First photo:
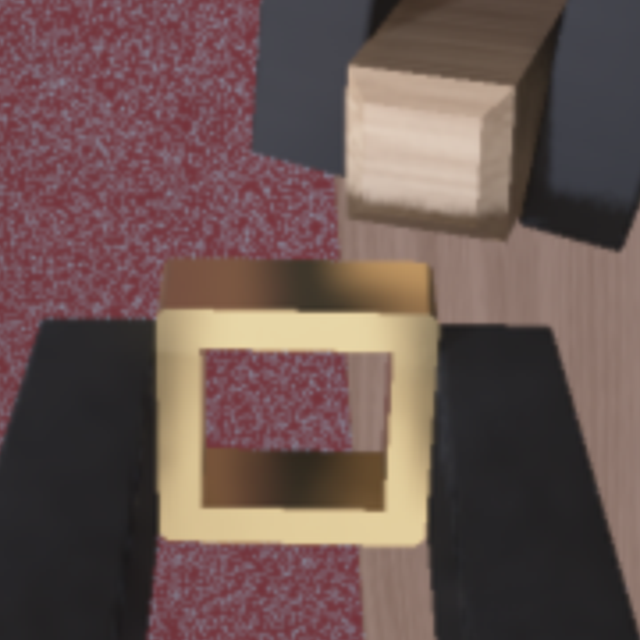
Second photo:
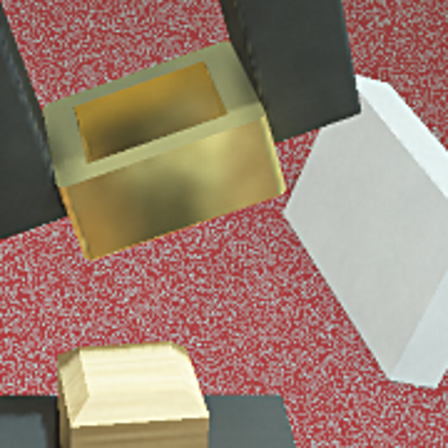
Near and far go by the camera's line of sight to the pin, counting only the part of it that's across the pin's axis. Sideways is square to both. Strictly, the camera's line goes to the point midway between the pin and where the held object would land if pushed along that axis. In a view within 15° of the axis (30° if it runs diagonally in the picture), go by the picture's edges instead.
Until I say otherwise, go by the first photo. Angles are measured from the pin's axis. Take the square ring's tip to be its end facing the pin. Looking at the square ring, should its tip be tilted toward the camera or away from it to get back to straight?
toward
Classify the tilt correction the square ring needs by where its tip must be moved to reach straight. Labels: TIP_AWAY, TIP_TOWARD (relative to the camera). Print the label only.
TIP_TOWARD
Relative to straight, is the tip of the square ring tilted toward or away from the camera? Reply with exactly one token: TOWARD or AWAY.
AWAY
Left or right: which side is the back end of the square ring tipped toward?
Right
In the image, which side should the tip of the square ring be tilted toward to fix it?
Right
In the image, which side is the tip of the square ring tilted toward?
Left
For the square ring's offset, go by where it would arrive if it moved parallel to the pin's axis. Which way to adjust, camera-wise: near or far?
Near.
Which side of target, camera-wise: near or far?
Far.
